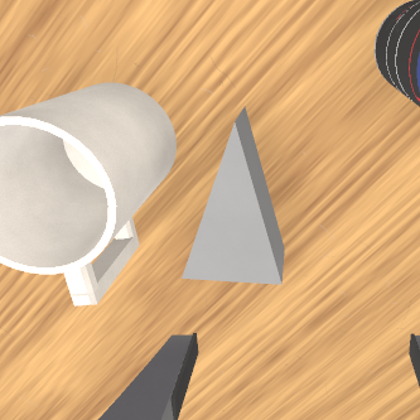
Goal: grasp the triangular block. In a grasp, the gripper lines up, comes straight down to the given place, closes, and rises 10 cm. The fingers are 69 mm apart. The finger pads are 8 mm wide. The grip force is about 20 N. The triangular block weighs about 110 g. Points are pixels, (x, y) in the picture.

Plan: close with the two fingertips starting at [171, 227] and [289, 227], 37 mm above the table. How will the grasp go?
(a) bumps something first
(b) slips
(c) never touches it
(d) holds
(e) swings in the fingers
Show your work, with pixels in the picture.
Way in: clear.
The fingers overlap it by 5 mm from their tips.
Width at the pads: 41 mm
Once gripped, the pads press on it about 15° from head-on.
Weight: about 110 g
Center of mass: [237, 216], 1 mm horizontally from the middle of where it's gripped
The pads can hold that.
Answer: d
